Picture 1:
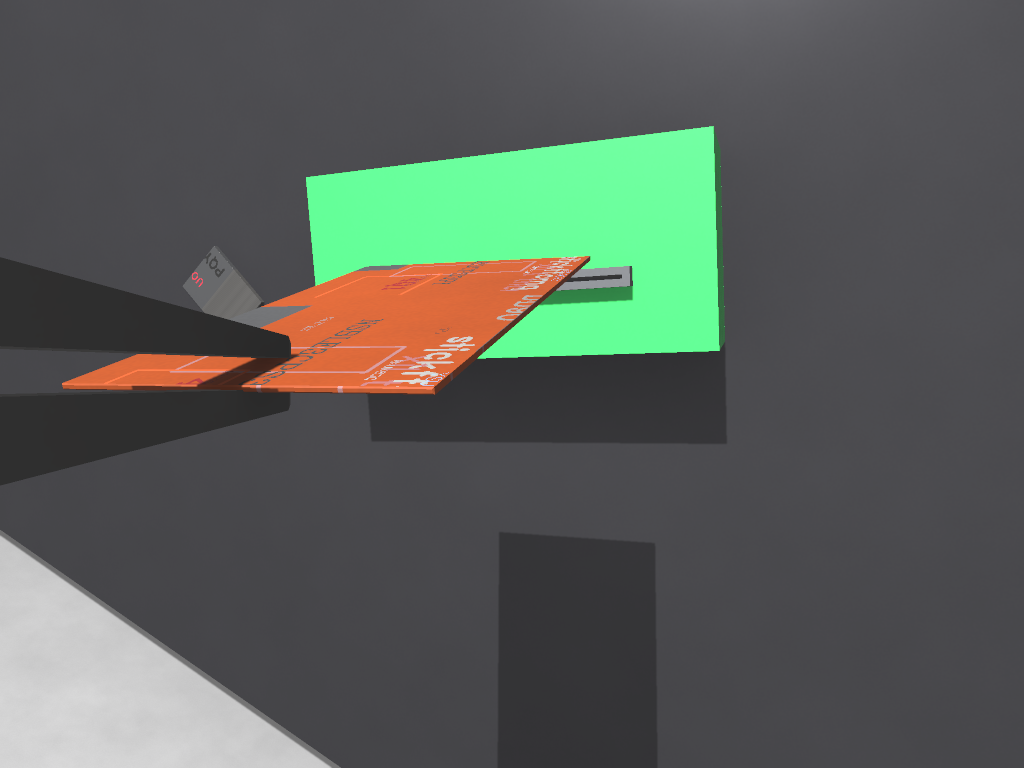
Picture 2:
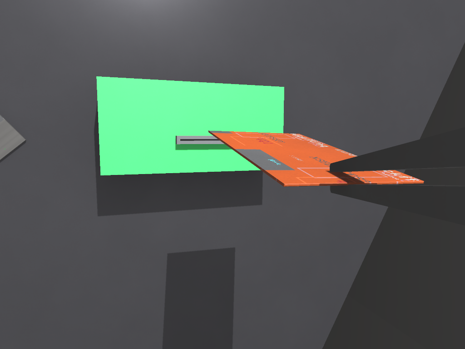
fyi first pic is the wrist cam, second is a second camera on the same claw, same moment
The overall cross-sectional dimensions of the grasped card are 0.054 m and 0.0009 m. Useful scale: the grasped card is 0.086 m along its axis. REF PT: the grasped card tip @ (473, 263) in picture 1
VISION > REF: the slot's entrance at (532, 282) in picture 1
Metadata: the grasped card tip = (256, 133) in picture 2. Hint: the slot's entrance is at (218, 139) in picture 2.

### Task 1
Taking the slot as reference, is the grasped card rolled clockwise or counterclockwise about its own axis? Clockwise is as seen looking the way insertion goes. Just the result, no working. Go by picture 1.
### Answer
Clockwise
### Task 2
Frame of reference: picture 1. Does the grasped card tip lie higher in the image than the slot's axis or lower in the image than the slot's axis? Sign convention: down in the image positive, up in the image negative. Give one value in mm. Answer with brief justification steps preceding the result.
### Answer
Tip at (473, 263), slot at (532, 282)
Gap along the axis ≈ 58.6 mm
Pushed straight in, it lands at (544, 267)
Its miss has a component of 14.9 px up in the image
Scale that way ≈ 3.35 px/mm
Offset = 14.9 / 3.35 = 4.4 mm
So: -4.4
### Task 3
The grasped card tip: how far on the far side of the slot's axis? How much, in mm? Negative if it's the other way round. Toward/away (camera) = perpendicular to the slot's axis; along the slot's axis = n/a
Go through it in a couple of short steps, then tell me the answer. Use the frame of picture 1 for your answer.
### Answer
Picture 1: tip at (473, 263), slot at (532, 282)
Picture 2: tip at (256, 133), slot at (218, 139)
Let g be the gap along the axis, d the offset away from picture 1's camera, and s the offset downward in picture 1
s ≈ -4.5 mm
In picture 1 it looks 13.4 mm out along the axis: 0.29 g + 0.96 d + 0.03 s = 13.4
In picture 2 it looks 20.5 mm out along the axis: 0.29 g - 0.96 d - 0.06 s = 20.5
Solving: g = 58.2 mm, d = -3.5 mm
So: -3.5
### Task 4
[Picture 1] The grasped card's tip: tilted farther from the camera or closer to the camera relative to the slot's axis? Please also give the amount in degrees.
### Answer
Farther, 1°
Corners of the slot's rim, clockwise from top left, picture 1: (453, 285), (618, 274), (618, 278), (453, 289)
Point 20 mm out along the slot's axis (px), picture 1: (511, 282)
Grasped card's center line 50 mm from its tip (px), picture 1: (369, 317)
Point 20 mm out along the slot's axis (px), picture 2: (227, 140)
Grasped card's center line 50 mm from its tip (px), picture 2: (302, 155)
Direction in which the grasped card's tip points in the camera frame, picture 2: [-0.32, -0.30, 0.90]
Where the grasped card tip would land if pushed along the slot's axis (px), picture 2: (223, 134)
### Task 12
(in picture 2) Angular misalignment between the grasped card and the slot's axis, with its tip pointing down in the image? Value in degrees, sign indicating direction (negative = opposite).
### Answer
-11
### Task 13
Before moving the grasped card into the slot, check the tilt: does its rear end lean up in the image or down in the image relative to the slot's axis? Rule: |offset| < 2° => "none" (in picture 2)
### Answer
Down
